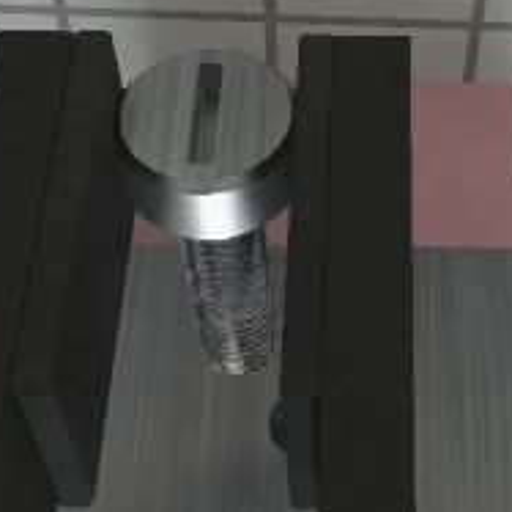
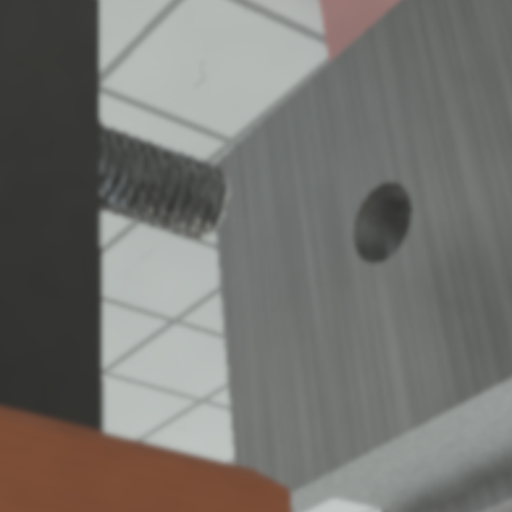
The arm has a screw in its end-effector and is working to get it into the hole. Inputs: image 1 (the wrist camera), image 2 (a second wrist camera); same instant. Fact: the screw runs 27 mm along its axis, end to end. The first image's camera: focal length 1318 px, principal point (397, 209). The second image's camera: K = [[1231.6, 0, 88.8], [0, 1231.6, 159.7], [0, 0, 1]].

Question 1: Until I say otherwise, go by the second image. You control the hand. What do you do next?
Shift the screw 3 mm up in the image and 4 mm closer to the camera. Then push it straight in.
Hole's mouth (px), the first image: (306, 422)
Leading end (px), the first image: (239, 343)
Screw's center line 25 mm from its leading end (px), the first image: (209, 133)
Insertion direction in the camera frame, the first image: [-0.02, 0.59, 0.81]
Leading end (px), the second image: (208, 204)
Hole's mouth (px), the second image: (381, 222)
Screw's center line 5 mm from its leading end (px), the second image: (152, 184)
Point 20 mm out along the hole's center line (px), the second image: (160, 142)
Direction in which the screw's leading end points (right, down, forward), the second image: [0.86, 0.30, 0.41]
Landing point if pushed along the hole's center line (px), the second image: (341, 249)
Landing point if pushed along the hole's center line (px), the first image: (250, 420)
